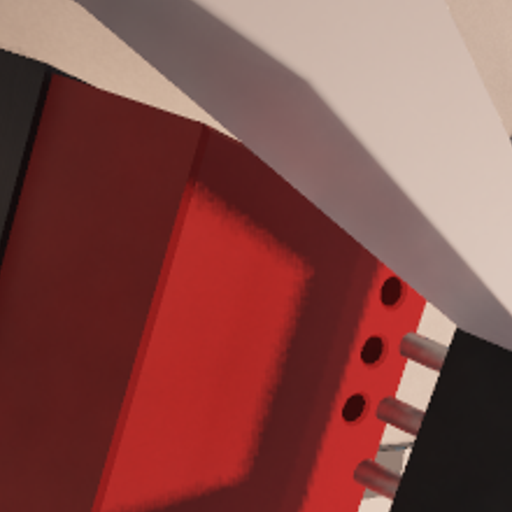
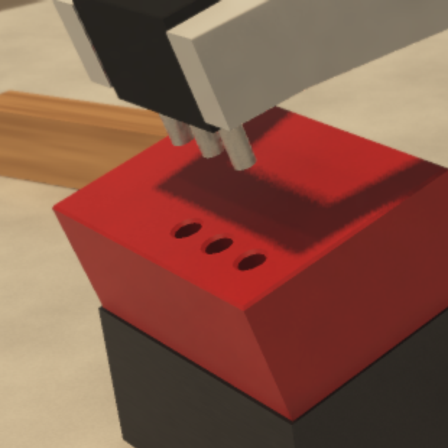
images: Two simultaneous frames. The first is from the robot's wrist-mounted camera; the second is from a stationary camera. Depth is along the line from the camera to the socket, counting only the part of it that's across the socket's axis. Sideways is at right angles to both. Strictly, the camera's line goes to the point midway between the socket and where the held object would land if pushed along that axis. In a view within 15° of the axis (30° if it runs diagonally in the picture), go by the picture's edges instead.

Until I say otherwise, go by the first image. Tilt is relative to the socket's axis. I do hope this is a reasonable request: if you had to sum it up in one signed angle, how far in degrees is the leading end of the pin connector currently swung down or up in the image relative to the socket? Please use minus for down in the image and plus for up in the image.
+2°

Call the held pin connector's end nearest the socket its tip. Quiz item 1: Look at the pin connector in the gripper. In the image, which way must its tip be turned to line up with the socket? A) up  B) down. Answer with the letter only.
B

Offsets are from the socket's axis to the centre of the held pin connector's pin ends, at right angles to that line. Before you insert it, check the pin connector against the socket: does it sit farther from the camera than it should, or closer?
Closer

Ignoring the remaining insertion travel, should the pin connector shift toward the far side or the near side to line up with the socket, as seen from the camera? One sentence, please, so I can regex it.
It should shift toward the far side.

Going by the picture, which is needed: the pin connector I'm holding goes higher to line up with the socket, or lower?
higher

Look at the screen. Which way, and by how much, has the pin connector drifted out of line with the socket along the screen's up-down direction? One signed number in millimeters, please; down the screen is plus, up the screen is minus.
+9.0 mm

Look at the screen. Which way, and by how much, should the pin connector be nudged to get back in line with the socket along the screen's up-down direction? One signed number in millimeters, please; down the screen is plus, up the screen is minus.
-9.0 mm
